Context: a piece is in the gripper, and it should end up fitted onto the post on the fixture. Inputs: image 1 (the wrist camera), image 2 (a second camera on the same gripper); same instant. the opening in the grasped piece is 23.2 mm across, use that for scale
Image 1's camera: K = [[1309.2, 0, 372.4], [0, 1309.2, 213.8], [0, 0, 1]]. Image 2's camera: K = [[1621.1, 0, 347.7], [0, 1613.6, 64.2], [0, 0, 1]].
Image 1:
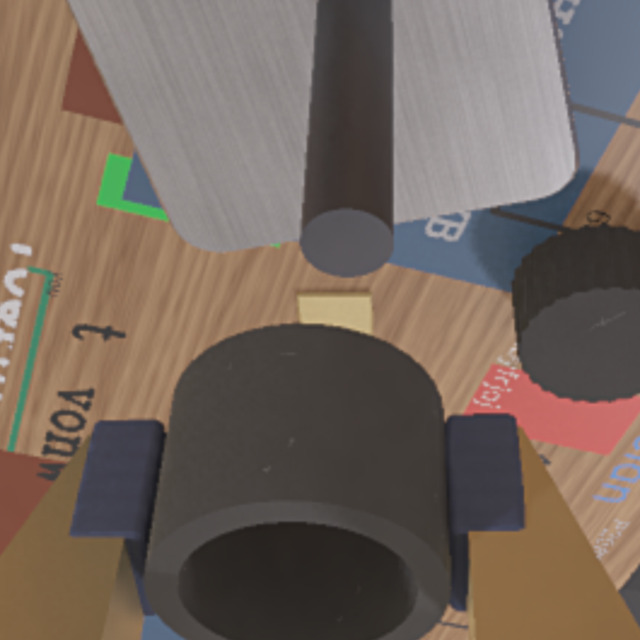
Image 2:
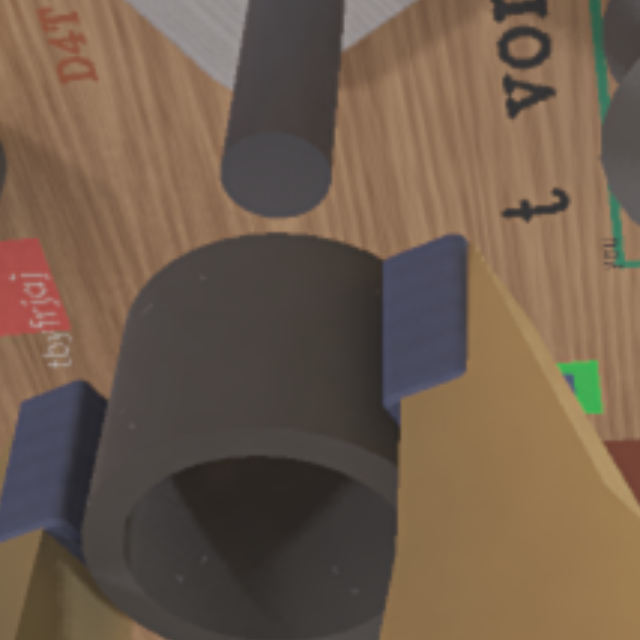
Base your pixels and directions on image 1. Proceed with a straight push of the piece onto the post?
Yes. It's lined up and straight, so slide it straight on.
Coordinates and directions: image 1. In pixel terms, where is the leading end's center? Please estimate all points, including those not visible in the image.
(308, 414)
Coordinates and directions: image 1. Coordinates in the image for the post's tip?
(346, 244)
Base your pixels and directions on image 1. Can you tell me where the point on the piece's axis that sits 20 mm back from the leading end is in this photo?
(298, 574)
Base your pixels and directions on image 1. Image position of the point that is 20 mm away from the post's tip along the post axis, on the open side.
(342, 366)
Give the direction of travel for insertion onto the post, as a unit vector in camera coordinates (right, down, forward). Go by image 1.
[0.01, -0.67, 0.74]
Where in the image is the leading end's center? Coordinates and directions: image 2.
(287, 352)
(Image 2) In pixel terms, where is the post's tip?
(275, 176)
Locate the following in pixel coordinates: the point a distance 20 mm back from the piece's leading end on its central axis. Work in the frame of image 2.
(269, 534)
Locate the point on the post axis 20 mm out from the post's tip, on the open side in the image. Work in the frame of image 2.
(258, 311)
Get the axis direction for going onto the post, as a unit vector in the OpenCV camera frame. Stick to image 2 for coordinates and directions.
[0.04, -0.58, 0.81]
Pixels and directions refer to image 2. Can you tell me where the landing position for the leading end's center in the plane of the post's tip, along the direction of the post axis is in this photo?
(305, 165)
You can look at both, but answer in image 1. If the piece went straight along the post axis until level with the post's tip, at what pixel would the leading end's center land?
(318, 243)
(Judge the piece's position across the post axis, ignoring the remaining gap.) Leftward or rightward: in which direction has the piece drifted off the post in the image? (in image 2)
Rightward
